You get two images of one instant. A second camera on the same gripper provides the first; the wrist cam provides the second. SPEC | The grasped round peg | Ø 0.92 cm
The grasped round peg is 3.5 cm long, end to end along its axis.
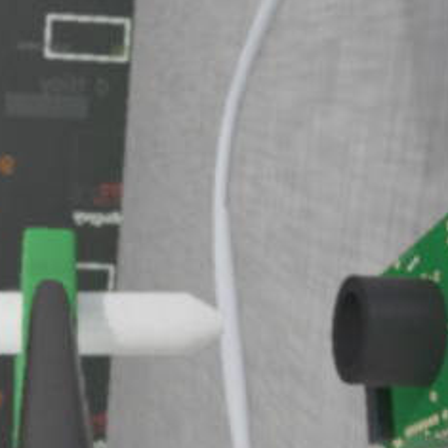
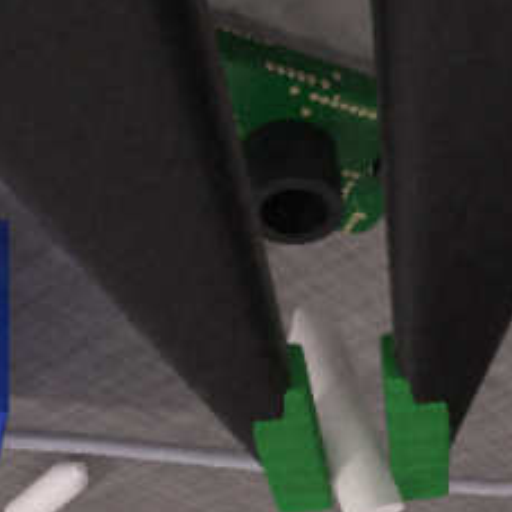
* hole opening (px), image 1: [349, 329]
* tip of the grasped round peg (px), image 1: [224, 324]
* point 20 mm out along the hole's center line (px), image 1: [214, 324]
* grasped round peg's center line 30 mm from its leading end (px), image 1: [24, 323]
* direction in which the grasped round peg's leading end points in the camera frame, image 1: [0.97, 0.01, -0.23]
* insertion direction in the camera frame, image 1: [1.00, 0.04, 0.05]
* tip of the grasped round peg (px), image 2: [303, 310]
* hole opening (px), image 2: [294, 212]
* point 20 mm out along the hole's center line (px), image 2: [305, 319]
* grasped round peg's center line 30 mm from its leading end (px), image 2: [366, 487]
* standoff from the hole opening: 19 mm
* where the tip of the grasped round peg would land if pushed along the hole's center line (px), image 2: [293, 212]
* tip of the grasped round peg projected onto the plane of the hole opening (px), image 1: [349, 329]
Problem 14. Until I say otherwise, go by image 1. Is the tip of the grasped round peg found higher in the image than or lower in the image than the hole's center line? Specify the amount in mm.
0 mm
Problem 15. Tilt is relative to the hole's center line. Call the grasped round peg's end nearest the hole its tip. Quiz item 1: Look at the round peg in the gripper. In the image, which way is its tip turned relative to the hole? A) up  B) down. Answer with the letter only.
A
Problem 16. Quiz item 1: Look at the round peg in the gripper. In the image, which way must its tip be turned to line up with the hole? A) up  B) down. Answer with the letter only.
B
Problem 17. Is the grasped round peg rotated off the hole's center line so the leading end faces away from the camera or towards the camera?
towards
